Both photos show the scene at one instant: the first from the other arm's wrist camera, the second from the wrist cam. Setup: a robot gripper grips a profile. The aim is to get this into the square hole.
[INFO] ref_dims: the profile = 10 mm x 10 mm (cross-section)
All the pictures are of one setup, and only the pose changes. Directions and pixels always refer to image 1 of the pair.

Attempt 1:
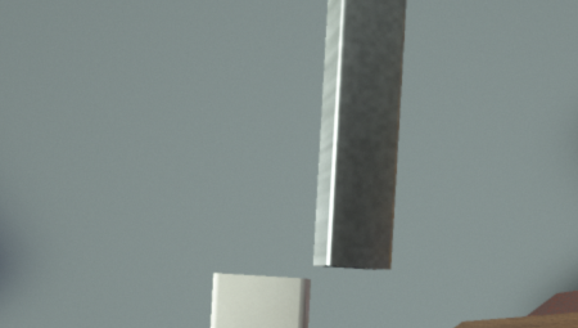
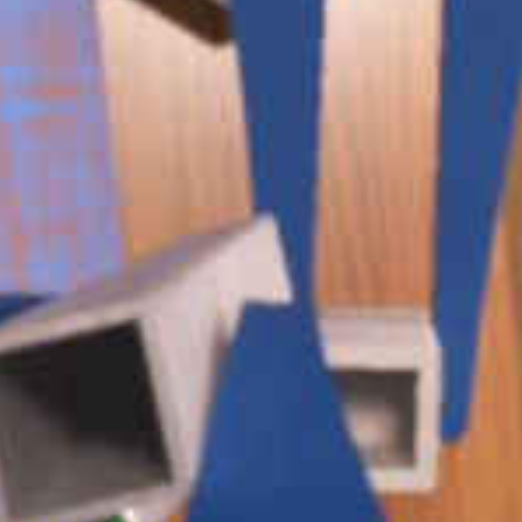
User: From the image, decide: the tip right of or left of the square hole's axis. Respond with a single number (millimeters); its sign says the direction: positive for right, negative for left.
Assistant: 14

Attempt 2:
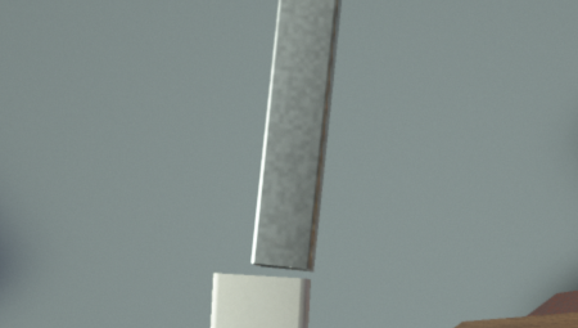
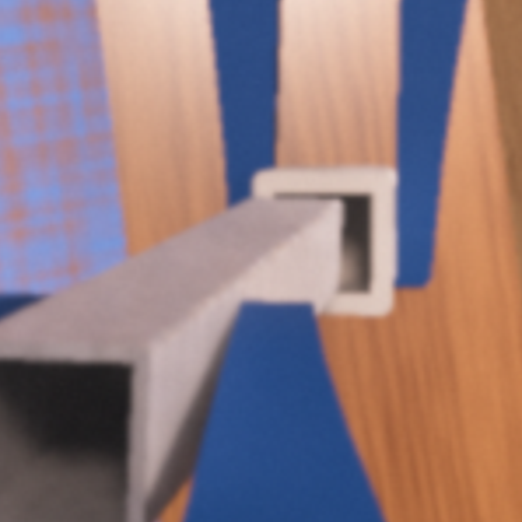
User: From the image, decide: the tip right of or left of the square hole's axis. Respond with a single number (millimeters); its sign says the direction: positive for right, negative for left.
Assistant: 3
